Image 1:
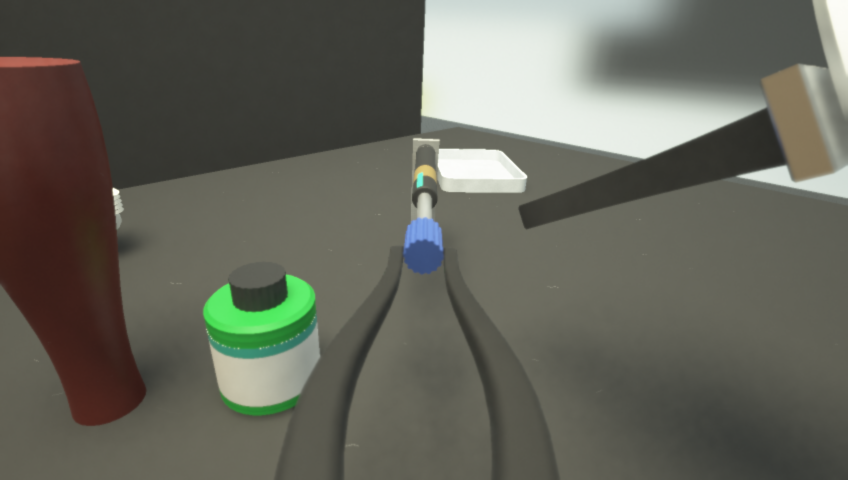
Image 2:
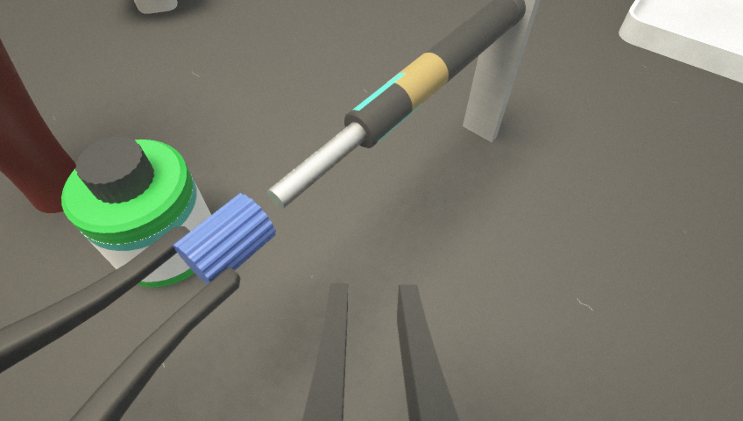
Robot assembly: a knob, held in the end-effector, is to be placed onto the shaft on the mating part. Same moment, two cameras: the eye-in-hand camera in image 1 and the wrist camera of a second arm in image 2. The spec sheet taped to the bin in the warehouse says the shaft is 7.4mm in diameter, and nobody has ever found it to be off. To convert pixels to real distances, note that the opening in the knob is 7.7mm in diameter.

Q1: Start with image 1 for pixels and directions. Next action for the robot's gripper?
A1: It's lined up and straight, so push it straight on.
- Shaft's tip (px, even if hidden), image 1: (424, 226)
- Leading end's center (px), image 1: (423, 233)
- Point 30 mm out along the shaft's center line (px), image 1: (423, 256)
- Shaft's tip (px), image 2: (275, 199)
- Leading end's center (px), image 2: (256, 214)
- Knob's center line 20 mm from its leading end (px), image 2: (202, 259)
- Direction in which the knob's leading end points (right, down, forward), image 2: [0.65, -0.62, 0.44]
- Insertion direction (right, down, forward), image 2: [0.65, -0.62, 0.44]
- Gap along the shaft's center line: 7.5 mm
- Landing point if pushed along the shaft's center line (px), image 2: (275, 199)
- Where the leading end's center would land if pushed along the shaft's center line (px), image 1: (424, 227)
